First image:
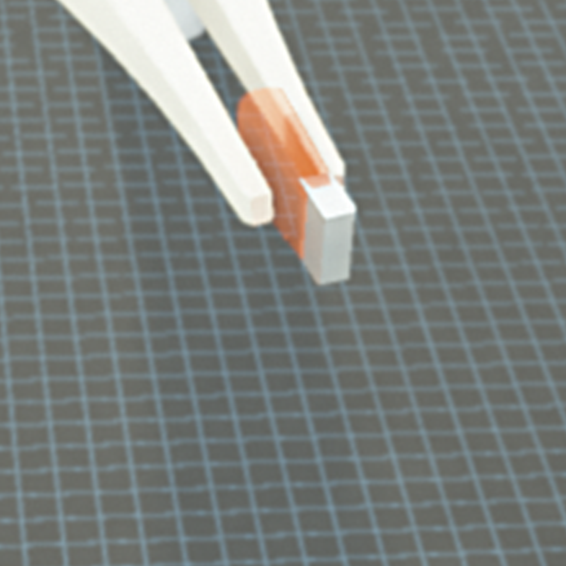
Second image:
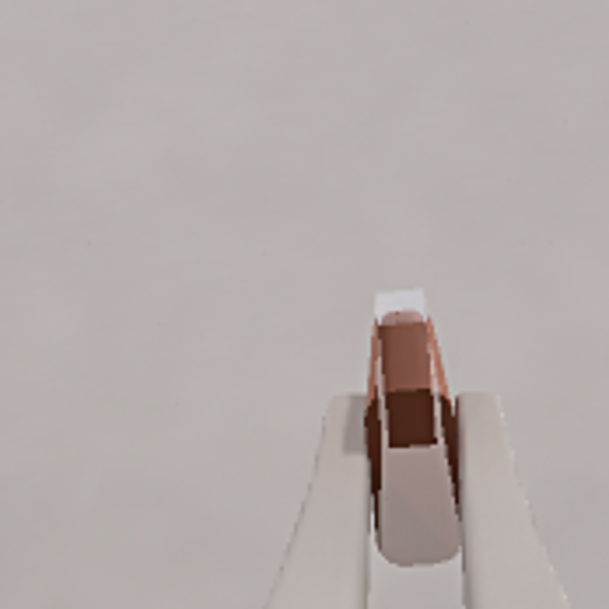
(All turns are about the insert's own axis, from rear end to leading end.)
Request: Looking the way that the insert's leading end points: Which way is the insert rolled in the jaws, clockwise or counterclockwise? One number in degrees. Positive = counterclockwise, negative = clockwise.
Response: 4

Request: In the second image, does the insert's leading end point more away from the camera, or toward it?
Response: away

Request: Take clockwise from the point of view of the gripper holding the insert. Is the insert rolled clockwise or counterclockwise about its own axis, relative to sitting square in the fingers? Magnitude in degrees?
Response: counterclockwise, 4 degrees
